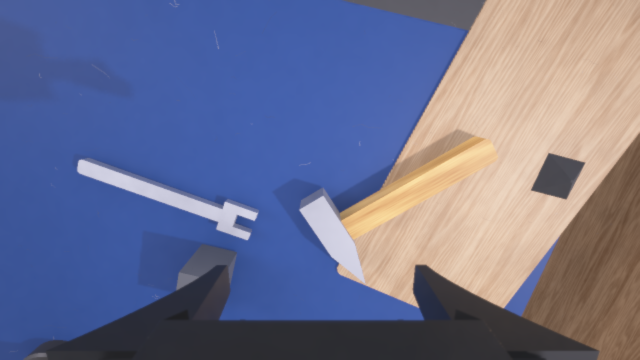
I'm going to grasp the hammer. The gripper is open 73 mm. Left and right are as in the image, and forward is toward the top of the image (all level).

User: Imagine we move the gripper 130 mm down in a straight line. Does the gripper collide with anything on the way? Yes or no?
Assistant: No
